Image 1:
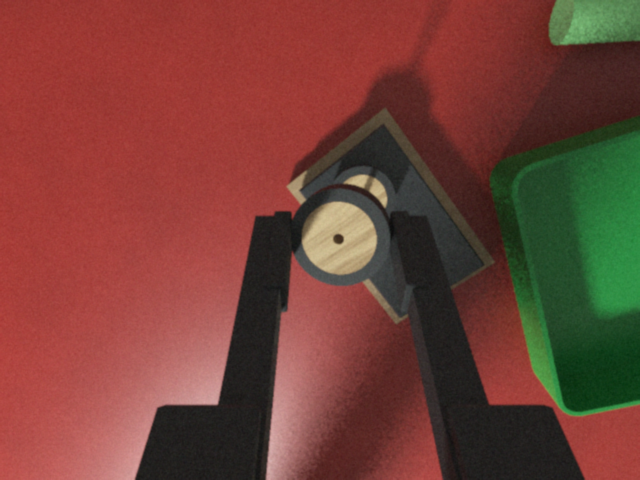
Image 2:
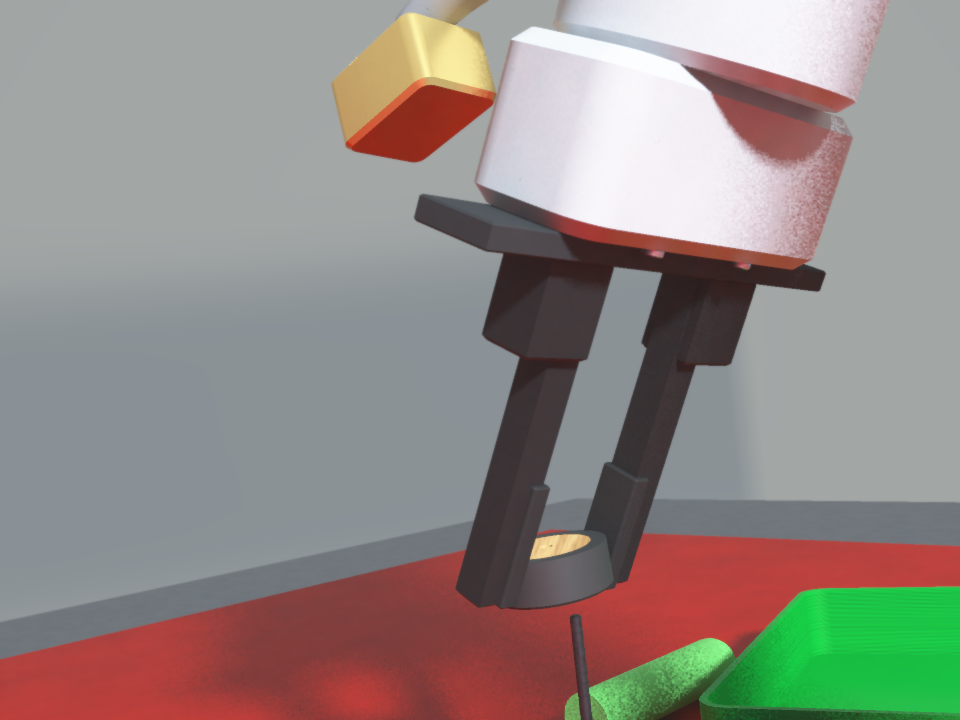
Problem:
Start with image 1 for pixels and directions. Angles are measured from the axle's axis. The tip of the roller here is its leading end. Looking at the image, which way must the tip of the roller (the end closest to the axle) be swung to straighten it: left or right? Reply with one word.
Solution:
left
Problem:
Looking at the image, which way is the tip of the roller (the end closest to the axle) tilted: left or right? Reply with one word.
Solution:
right
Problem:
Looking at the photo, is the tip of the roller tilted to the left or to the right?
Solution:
To the right.
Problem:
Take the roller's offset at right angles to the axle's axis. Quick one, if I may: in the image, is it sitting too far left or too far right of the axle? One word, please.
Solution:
left
